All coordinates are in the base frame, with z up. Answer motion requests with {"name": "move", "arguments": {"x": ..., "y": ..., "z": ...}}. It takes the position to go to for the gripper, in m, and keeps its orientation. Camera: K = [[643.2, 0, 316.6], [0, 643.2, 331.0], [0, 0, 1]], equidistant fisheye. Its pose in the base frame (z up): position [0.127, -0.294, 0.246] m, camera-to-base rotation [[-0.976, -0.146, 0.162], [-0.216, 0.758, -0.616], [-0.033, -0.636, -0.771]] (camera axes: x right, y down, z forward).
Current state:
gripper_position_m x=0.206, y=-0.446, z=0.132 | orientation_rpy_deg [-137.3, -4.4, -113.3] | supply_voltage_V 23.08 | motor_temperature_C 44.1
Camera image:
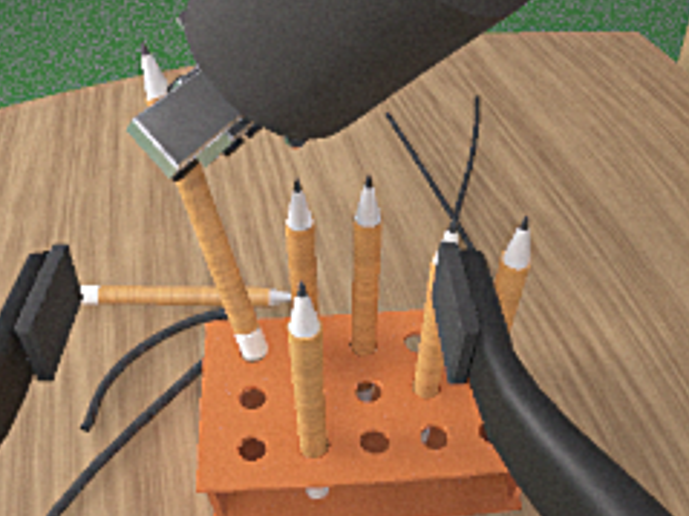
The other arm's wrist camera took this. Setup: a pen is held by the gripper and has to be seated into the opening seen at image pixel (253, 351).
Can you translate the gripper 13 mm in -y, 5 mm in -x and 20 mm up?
{"name": "move", "arguments": {"x": 0.201, "y": -0.459, "z": 0.152}}

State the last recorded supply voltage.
23.08 V
